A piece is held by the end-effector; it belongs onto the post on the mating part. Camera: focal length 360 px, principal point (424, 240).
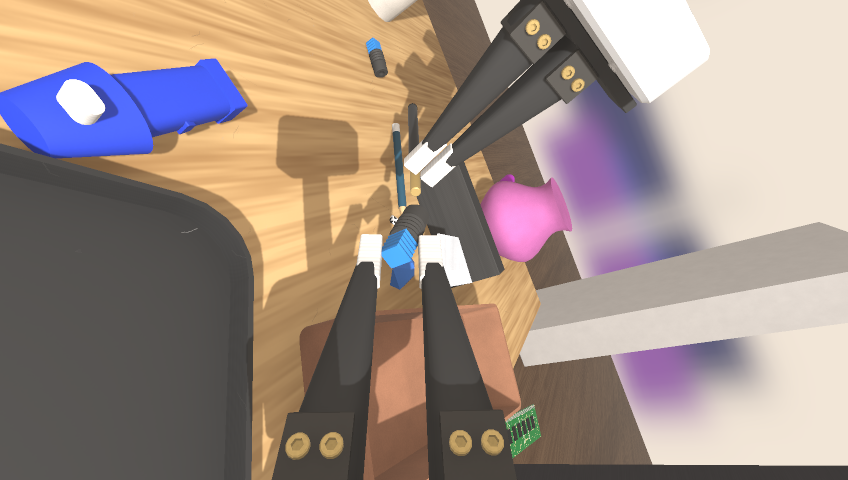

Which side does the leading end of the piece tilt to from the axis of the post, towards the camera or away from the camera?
away
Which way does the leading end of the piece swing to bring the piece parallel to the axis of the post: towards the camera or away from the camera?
towards
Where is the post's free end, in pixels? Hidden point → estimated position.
(415, 192)
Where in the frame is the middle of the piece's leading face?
(416, 215)
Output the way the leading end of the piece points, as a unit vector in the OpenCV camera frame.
[0.26, -0.57, 0.78]
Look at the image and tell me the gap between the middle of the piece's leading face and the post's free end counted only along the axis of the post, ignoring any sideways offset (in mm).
21.0
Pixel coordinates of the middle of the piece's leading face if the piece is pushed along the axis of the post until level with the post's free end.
(415, 192)
